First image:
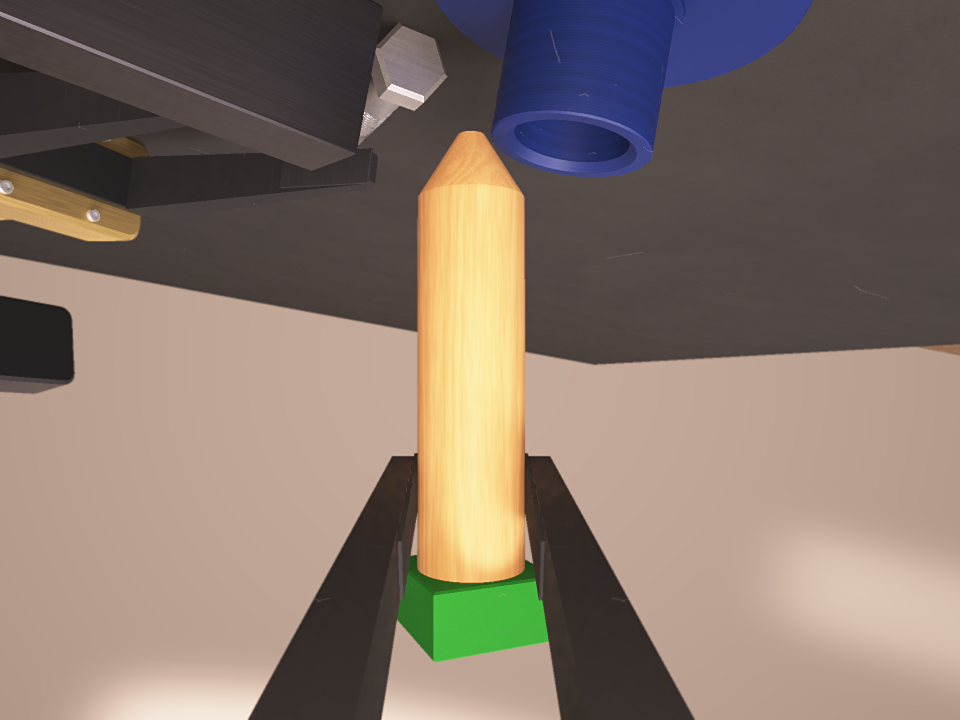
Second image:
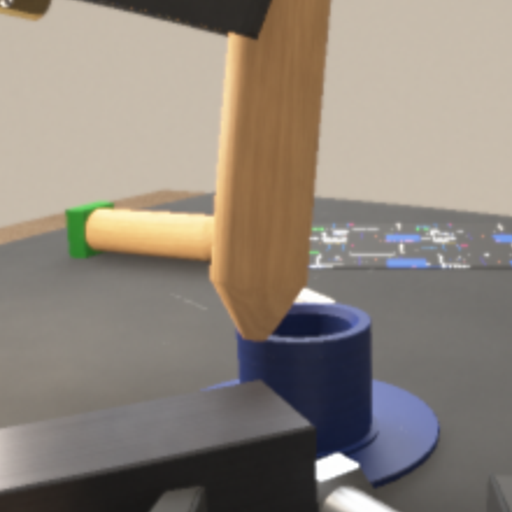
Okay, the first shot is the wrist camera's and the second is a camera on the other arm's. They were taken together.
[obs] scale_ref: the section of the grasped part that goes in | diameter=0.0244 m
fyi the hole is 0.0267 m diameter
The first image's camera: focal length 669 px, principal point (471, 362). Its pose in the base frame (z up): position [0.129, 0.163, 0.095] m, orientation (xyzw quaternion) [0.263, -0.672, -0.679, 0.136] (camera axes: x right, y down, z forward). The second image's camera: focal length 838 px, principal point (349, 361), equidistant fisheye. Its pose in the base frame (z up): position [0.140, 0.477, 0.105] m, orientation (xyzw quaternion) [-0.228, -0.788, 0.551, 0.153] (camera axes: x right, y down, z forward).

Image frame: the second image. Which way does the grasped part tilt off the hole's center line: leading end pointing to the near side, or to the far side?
Near side
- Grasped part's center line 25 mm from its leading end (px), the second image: (261, 239)
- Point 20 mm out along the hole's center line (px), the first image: (555, 232)
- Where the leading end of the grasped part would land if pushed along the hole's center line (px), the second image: (255, 344)
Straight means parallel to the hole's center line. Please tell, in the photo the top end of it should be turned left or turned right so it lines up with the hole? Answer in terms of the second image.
left
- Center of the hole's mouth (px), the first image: (569, 148)
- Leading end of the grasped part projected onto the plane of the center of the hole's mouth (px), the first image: (472, 128)
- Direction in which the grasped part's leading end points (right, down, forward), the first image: [0.00, -1.00, 0.02]
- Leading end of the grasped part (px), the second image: (255, 338)
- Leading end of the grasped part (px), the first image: (471, 135)
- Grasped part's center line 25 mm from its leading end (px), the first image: (471, 244)
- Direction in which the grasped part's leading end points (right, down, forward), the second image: [-0.08, 0.98, 0.20]
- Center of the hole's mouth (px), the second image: (303, 320)
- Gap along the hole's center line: 1.7 mm
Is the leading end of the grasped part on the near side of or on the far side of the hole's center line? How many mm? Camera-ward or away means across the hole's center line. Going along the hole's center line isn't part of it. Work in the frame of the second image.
18.9 mm to the near side
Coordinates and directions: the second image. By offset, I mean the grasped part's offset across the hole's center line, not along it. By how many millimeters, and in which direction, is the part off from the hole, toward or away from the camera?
18.9 mm toward the camera
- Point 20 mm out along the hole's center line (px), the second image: (301, 249)
